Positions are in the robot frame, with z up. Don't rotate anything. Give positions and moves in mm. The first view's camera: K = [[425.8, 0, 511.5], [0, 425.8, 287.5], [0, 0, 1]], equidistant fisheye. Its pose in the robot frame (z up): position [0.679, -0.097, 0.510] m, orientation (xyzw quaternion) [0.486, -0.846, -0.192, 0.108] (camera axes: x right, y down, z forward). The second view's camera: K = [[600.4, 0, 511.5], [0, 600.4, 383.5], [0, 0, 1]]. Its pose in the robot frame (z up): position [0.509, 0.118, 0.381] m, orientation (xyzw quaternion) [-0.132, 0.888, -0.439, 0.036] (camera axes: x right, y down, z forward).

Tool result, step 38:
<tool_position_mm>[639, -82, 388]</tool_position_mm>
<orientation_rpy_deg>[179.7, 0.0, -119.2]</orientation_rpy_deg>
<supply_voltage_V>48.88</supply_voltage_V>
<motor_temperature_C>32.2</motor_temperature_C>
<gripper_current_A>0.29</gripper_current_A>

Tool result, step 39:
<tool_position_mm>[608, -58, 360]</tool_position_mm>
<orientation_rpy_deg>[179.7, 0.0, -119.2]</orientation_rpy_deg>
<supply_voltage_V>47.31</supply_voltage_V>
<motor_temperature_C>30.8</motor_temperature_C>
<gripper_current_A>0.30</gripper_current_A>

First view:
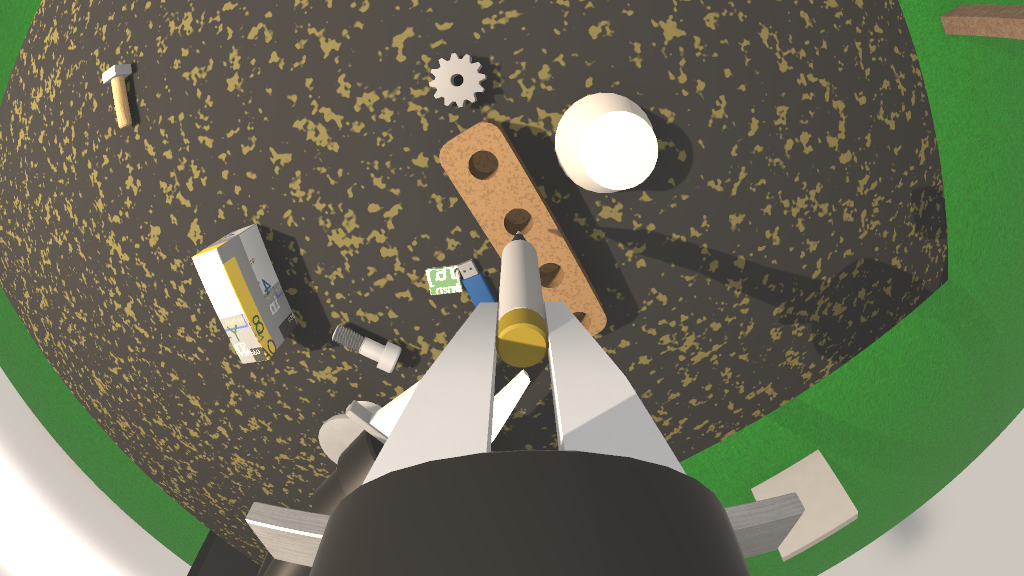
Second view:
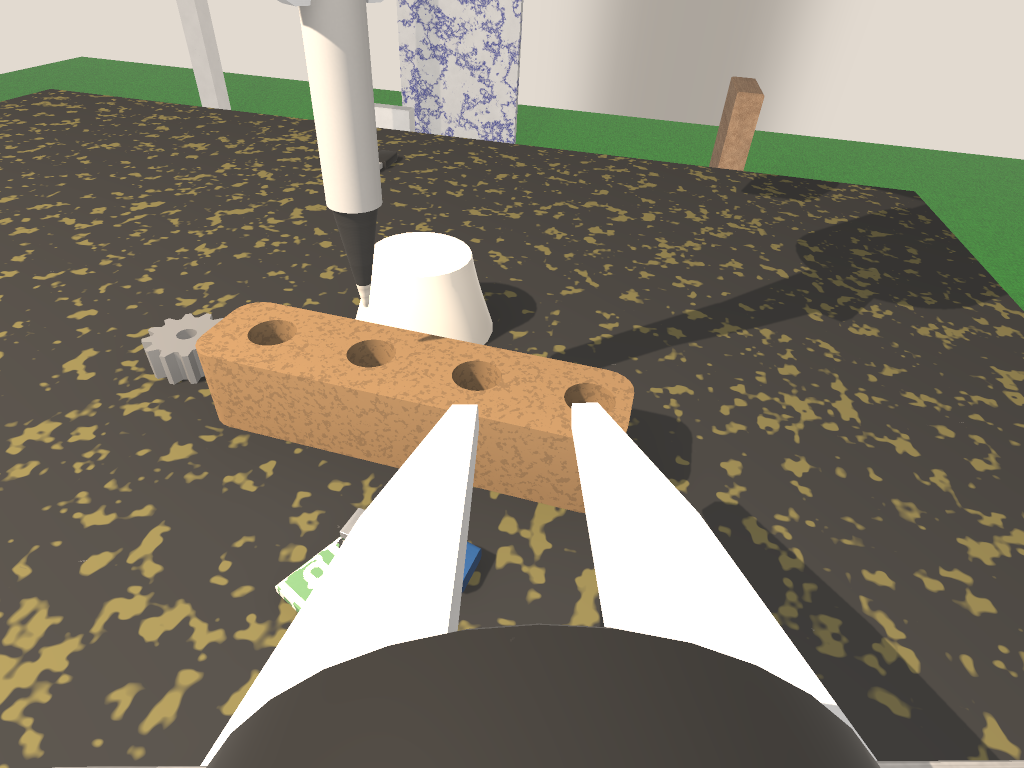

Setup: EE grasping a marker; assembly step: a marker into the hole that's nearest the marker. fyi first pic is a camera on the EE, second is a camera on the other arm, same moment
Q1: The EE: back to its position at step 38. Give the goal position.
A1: [639, -82, 388]

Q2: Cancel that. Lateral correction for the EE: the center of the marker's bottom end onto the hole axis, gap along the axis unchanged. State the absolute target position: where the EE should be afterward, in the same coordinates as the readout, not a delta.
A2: [608, -58, 360]

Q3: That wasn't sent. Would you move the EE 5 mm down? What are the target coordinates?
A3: [608, -58, 355]
